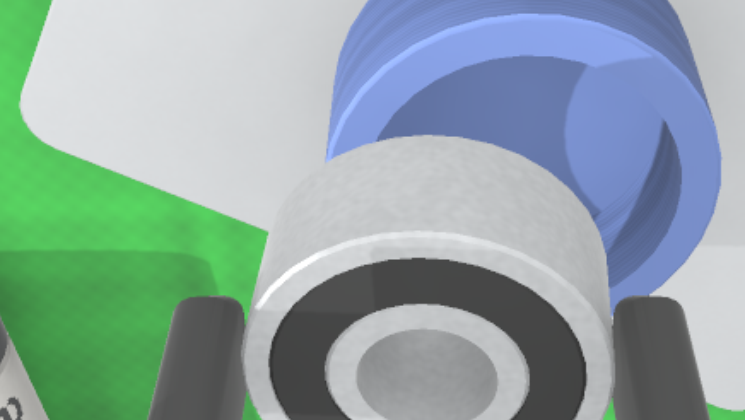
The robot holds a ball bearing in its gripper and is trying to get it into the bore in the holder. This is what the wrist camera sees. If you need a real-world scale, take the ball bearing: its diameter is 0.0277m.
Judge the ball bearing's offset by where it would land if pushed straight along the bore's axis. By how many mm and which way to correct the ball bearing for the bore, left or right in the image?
7.7 mm right

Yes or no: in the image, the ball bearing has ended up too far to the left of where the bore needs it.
Yes

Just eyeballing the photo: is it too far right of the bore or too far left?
It's too far left.

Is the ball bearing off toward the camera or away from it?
toward

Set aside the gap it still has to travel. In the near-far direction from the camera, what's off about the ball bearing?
It's too near the camera.

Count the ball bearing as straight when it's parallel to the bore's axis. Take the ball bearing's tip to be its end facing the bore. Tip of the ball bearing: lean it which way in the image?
Left

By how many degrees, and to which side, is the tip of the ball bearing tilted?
3° to the right
